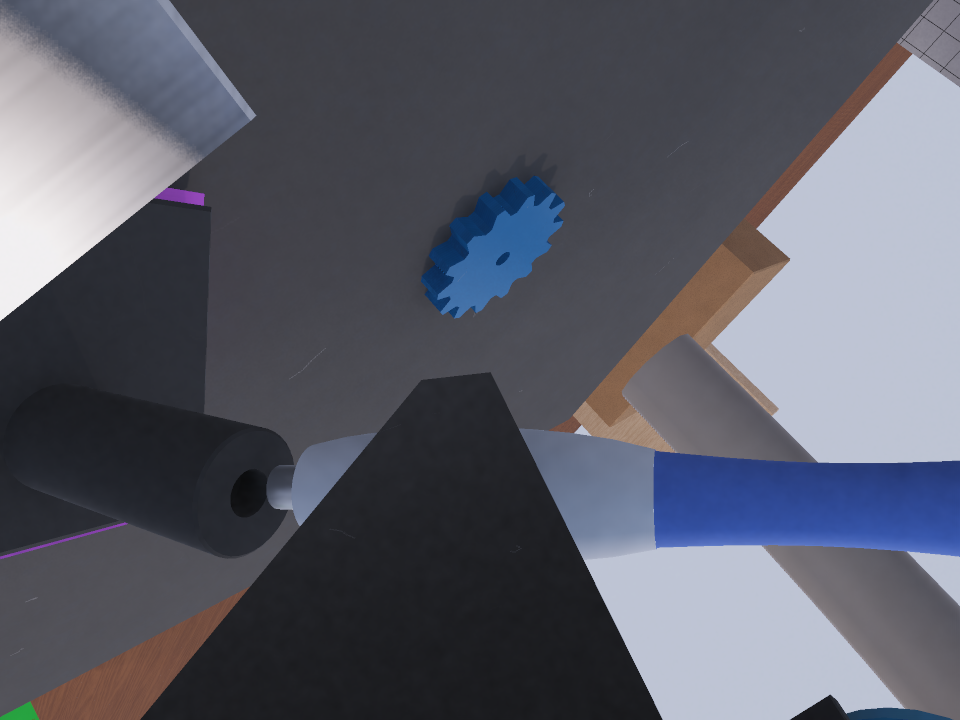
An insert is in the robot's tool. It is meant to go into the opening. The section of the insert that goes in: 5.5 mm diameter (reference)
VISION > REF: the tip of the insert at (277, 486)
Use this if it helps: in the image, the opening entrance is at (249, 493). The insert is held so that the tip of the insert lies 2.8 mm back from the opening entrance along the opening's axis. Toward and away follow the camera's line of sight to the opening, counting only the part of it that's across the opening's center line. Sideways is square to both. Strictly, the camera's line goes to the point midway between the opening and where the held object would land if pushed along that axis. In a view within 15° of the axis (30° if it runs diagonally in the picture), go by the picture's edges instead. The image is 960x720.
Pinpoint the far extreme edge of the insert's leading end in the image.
(288, 491)
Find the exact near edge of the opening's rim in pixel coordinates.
(232, 488)
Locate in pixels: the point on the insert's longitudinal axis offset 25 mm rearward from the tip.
(466, 492)
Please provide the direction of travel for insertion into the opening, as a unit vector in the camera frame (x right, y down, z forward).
[-0.86, -0.12, 0.49]
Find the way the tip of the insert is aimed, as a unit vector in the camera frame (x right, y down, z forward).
[-0.96, 0.02, 0.28]
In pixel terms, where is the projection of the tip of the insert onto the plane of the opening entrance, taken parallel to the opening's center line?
(261, 482)
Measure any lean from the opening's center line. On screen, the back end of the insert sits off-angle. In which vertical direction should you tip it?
Down
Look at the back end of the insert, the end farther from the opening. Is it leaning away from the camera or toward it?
Away
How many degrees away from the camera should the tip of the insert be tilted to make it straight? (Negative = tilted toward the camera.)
10°
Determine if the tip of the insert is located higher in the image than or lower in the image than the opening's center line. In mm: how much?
1.7 mm higher
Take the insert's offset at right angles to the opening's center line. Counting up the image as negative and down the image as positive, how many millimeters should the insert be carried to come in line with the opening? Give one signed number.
+1.7 mm
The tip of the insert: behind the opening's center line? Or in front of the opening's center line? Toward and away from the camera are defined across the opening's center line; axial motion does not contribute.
Behind
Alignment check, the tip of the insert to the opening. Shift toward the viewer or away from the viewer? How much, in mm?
1.4 mm toward
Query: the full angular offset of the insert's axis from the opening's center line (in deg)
16
